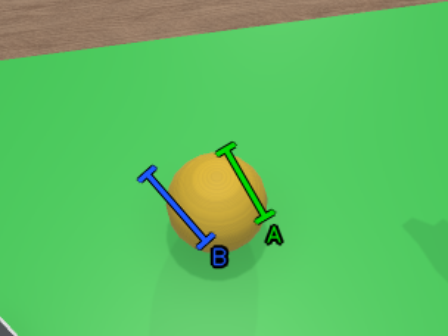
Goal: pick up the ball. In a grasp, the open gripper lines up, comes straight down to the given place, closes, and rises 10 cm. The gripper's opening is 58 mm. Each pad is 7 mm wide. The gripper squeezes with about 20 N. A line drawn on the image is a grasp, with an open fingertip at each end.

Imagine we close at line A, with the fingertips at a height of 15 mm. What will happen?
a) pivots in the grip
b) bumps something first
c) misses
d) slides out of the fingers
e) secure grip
b
